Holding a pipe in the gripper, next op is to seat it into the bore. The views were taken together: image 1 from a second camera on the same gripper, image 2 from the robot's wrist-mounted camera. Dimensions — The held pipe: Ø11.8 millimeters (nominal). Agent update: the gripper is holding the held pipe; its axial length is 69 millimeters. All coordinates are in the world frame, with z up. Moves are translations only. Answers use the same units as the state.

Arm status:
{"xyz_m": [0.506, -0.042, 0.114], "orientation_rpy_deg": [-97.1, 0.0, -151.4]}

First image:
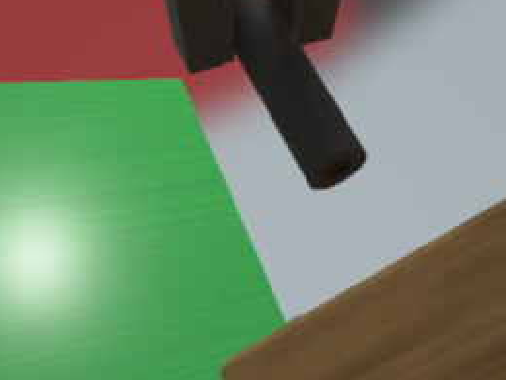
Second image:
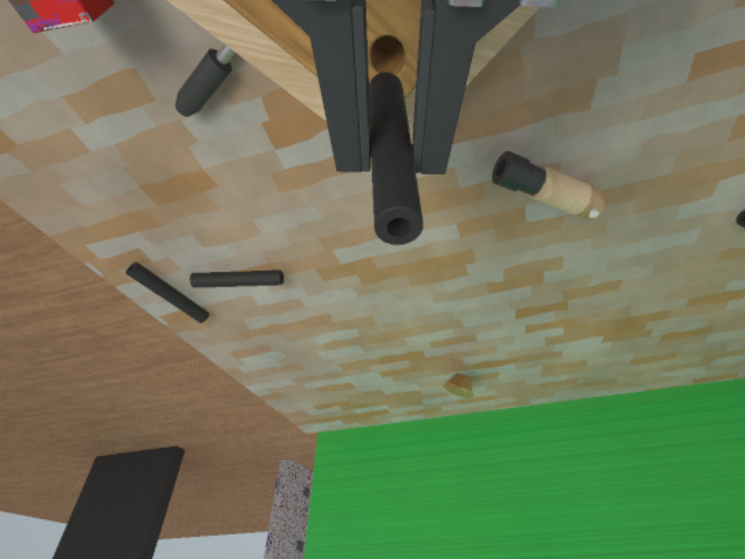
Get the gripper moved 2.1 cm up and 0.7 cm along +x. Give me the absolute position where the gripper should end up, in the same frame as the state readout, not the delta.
[0.513, -0.042, 0.135]
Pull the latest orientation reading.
[-97.1, 0.0, -151.4]
